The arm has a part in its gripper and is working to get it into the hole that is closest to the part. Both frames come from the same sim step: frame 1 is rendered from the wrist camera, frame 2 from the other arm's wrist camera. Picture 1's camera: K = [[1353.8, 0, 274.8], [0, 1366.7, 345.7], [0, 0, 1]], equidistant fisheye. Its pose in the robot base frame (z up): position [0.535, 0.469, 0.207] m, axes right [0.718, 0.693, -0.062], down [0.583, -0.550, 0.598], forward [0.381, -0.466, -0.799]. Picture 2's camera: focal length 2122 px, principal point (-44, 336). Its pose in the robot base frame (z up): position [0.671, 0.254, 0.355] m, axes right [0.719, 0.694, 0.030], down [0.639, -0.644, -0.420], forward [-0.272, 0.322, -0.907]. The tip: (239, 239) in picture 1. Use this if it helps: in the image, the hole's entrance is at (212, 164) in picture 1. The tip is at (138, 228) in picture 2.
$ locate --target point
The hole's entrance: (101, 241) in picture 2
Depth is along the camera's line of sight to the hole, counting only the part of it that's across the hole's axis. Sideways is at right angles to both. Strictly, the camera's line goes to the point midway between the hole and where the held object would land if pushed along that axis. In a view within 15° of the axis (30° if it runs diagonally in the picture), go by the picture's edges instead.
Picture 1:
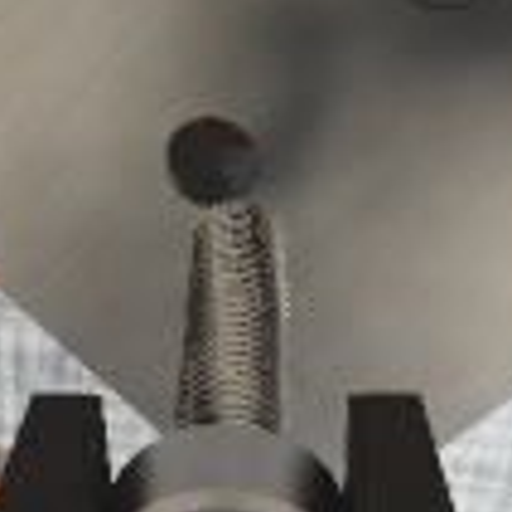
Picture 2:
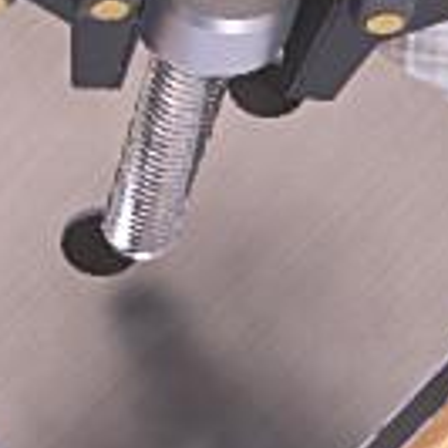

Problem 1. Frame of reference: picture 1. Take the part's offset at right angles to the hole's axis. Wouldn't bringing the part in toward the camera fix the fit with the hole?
Yes

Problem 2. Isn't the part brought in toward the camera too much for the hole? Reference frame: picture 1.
No

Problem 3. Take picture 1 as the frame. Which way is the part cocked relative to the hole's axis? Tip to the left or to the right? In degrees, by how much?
Left, 8 degrees

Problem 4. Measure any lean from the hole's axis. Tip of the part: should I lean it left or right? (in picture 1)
Right.
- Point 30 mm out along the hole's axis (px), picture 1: (164, 270)
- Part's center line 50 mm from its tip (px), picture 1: (228, 482)
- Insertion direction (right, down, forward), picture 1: [0.15, -0.52, 0.84]
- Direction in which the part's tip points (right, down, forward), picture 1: [0.00, -0.54, 0.84]
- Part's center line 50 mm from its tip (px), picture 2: (199, 35)
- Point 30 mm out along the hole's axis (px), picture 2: (102, 135)
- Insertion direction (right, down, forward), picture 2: [0.06, 0.49, 0.87]
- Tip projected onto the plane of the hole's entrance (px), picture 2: (137, 266)
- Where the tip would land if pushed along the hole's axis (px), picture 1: (253, 200)

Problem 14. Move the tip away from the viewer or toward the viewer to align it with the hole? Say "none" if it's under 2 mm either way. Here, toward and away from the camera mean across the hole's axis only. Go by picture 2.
Away

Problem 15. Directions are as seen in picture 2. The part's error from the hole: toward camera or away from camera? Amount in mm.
Toward camera, 4.7 mm.
